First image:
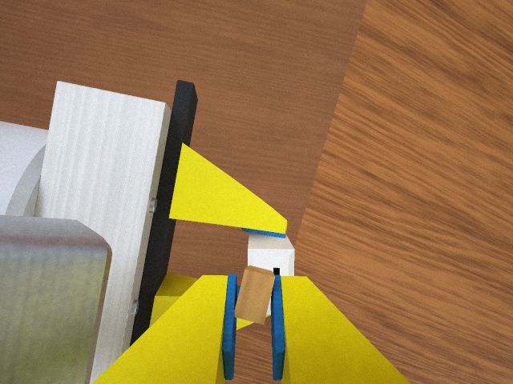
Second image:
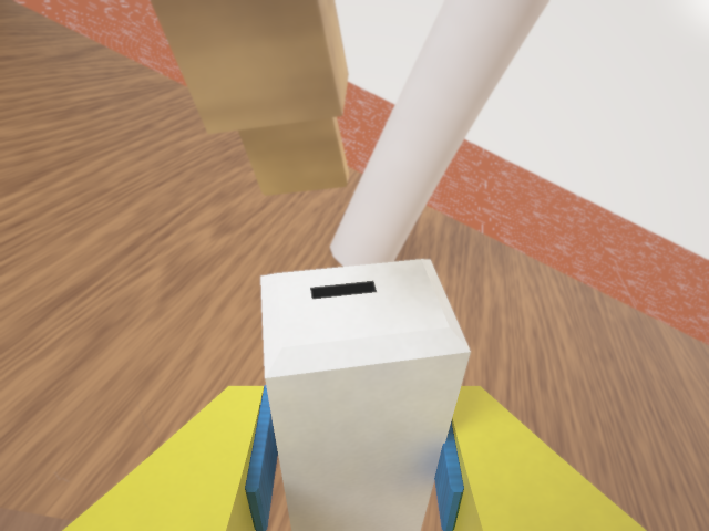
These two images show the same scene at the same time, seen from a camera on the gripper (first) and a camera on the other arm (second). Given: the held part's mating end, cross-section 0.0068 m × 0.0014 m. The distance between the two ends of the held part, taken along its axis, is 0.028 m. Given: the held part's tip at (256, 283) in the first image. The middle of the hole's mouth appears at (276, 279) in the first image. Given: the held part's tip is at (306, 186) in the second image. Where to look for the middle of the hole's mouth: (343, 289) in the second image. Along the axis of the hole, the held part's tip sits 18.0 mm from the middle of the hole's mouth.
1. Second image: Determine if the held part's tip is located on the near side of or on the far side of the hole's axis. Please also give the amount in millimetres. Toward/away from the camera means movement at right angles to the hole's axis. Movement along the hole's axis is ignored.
7 mm to the near side
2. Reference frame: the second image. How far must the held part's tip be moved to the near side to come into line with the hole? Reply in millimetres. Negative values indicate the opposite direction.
-7
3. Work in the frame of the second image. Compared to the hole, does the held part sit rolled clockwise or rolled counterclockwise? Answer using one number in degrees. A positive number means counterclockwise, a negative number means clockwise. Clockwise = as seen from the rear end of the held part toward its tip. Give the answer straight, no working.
-13
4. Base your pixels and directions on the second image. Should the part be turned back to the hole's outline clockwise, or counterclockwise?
counterclockwise
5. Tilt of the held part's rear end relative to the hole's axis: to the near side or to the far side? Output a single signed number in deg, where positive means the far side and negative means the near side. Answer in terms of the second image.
-3
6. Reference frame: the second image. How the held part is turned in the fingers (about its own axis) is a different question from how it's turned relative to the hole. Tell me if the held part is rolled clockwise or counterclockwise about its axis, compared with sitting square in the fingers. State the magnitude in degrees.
14 degrees clockwise
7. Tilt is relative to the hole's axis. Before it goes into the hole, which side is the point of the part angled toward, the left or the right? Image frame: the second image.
It's angled toward the right.
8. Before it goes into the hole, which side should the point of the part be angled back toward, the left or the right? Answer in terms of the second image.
It should be angled back toward the left.
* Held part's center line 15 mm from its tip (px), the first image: (255, 289)
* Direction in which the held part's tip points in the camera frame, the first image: [0.02, 0.17, 0.99]
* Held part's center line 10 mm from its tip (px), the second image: (268, 59)
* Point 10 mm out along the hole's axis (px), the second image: (343, 218)
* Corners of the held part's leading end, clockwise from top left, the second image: (266, 185), (349, 176), (348, 186), (263, 196)
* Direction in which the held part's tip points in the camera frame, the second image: [0.17, 0.70, 0.70]
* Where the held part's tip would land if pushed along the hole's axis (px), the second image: (314, 336)
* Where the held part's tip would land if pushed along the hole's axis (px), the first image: (256, 266)
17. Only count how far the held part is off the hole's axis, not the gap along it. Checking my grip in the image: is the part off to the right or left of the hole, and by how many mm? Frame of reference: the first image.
Left, 6 mm
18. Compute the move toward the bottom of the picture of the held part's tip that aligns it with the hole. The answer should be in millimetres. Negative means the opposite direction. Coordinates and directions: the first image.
4
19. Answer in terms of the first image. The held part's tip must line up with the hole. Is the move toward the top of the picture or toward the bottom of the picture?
Down
